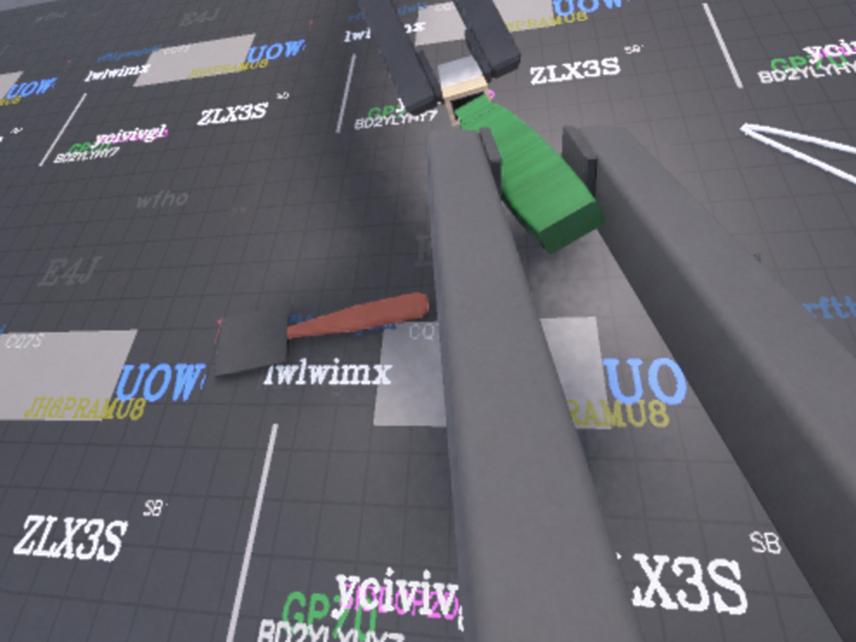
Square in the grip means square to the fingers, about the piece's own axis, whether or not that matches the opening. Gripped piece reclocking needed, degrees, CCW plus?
-27°
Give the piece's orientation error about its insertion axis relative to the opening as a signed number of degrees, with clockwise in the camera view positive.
-11°
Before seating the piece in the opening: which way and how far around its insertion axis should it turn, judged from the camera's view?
clockwise 11°
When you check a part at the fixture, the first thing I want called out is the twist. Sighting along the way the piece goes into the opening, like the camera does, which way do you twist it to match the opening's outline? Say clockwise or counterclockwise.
clockwise
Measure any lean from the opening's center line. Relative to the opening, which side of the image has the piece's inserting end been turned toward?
Left
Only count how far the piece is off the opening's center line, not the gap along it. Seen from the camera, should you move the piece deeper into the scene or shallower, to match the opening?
Deeper
